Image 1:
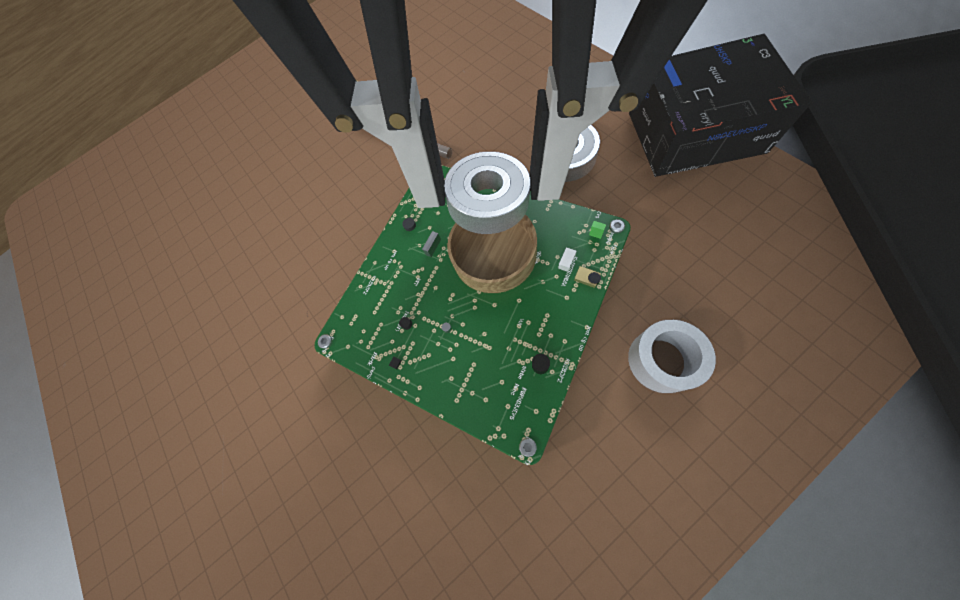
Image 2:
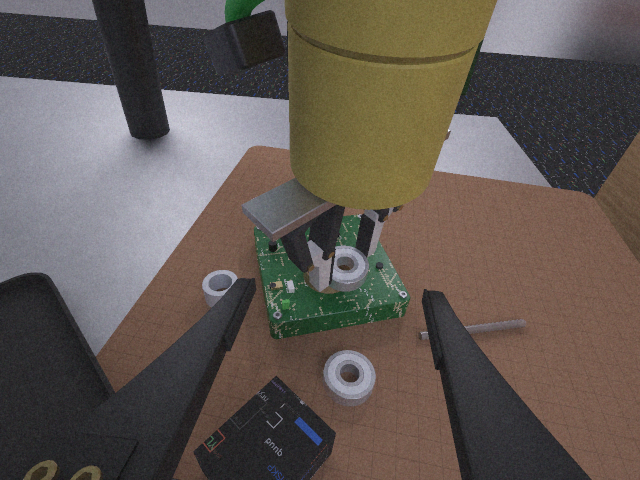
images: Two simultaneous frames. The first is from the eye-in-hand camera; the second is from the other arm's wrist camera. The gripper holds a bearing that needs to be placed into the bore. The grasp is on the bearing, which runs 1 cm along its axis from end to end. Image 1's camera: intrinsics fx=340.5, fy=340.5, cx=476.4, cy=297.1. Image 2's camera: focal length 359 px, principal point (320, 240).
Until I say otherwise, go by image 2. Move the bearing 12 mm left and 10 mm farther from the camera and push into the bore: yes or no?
No. Tilt the bearing's top 7° farther from the camera, pivoting on its leading end. Then make that move, and slide it straight in.
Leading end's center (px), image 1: (487, 200)
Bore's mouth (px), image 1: (491, 241)
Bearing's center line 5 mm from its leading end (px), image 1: (487, 191)
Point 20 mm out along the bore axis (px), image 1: (484, 212)
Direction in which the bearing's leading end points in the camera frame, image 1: [0.06, 0.43, 0.90]
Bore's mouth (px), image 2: (328, 265)
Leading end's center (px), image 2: (343, 272)
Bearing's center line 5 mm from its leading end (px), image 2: (344, 267)
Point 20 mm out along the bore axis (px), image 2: (330, 245)
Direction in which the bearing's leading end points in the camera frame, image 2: [-0.05, 0.66, 0.75]
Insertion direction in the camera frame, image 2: [-0.06, 0.75, 0.66]
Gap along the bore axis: 5 mm
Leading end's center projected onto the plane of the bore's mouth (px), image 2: (343, 277)
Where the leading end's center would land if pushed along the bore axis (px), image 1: (489, 208)

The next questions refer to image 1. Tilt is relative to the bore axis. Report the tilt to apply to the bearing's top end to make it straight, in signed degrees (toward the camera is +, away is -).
+4°

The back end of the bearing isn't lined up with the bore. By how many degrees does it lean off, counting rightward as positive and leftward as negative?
+6°

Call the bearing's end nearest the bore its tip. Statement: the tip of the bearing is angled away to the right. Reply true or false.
false
